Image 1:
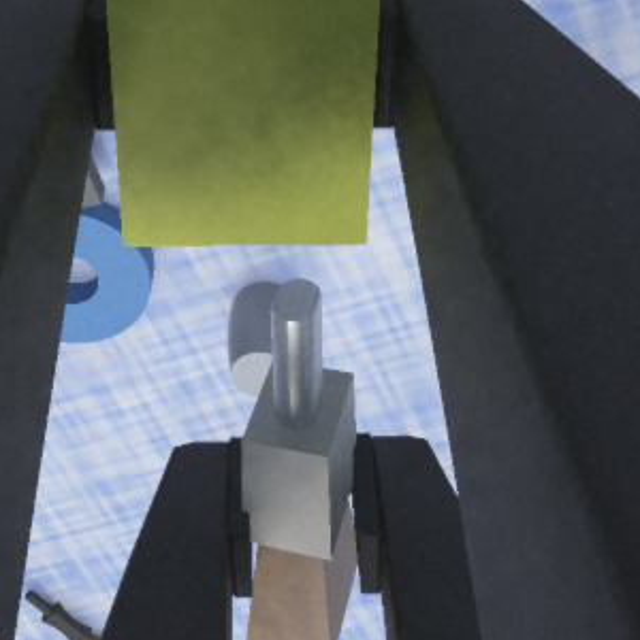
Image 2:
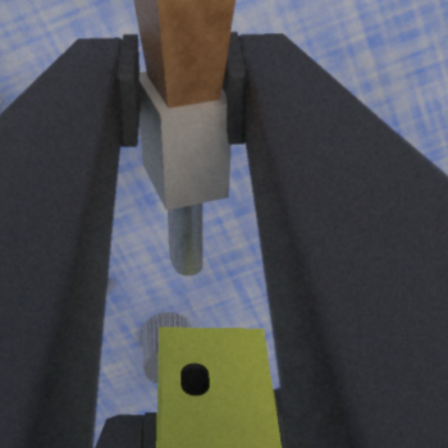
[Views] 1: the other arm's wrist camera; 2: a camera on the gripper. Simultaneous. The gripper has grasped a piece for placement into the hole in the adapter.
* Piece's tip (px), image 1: [296, 299]
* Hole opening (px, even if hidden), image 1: [280, 115]
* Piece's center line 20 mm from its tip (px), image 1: [300, 435]
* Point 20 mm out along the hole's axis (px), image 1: [278, 280]
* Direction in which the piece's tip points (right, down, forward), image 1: [-0.05, -0.86, -0.50]
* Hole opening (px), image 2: [195, 379]
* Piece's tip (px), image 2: [186, 262]
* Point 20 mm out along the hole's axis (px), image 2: [197, 287]
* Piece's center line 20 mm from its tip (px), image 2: [183, 153]
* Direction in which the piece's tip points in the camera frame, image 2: [0.03, 0.90, 0.44]
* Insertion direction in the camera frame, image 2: [-0.01, 0.90, 0.43]
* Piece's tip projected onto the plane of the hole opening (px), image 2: [183, 372]
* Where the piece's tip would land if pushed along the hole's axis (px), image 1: [299, 107]

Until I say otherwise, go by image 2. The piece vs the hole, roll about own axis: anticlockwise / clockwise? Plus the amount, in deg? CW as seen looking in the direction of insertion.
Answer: 17 degrees anticlockwise

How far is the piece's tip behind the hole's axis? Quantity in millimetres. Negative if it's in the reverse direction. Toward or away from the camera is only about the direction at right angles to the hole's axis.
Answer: +1

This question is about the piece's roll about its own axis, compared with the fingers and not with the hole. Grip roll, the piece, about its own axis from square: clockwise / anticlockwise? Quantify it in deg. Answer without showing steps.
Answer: 17 degrees anticlockwise

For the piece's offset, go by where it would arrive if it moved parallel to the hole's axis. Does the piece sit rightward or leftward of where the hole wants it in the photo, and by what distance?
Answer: Leftward, 2 mm

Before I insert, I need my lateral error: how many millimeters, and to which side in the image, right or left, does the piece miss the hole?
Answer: 2 mm, left

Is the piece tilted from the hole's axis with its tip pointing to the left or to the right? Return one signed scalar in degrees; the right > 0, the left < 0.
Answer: +2

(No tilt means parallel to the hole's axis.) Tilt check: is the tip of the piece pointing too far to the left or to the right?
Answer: right
